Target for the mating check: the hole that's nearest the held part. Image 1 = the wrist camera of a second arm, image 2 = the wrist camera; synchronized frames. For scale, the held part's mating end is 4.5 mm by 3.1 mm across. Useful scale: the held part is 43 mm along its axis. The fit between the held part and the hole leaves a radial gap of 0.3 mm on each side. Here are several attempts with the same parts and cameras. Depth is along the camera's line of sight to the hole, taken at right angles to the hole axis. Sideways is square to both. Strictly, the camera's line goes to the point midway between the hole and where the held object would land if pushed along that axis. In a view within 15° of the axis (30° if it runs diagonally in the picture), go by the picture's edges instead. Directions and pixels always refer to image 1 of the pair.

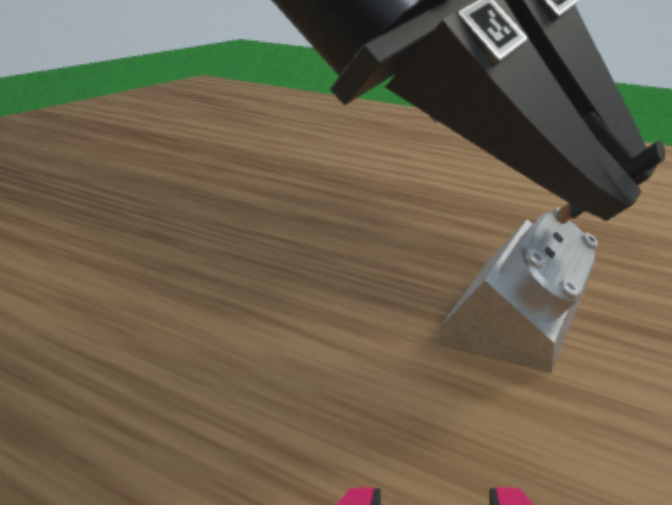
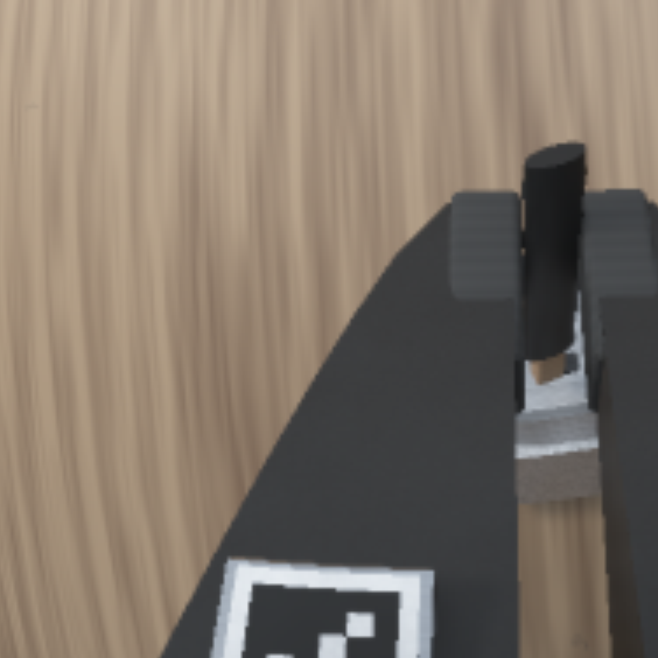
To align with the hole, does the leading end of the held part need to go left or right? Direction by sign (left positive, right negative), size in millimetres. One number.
-4.0

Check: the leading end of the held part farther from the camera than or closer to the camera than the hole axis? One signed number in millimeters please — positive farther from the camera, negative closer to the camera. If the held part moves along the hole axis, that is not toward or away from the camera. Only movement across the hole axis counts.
1.2

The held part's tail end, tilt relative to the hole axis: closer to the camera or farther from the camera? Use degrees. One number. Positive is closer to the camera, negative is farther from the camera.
14

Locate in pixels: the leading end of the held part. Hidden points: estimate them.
[559, 217]

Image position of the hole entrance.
[558, 237]

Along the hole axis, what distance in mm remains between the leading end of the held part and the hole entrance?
5.1 mm

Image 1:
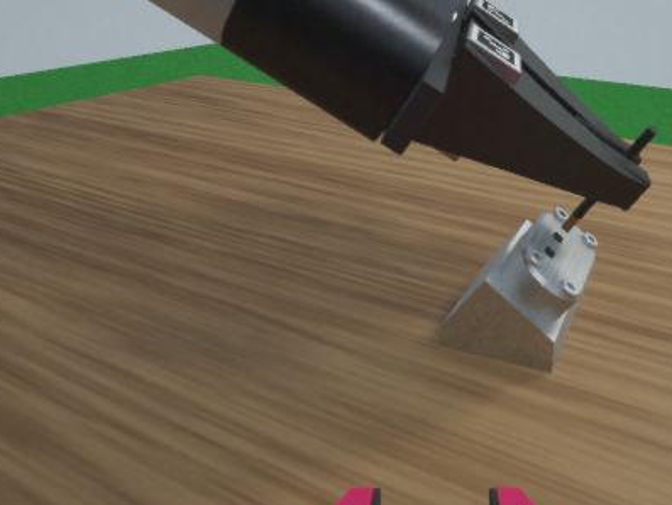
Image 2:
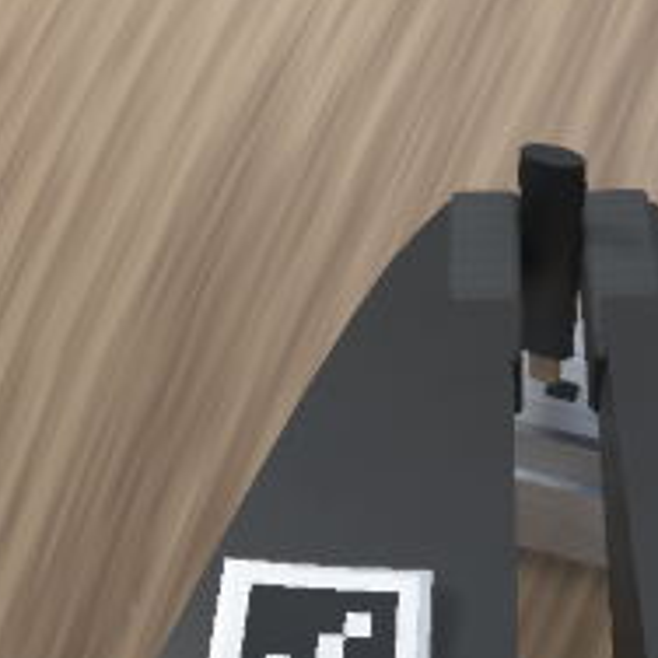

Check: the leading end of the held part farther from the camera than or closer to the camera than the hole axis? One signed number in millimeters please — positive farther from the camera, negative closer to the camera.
2.9

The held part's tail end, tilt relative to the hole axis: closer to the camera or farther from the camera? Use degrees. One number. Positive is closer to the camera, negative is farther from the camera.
-3

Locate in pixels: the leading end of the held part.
[565, 228]

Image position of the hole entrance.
[558, 237]

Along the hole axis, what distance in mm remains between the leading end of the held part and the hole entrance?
2.8 mm
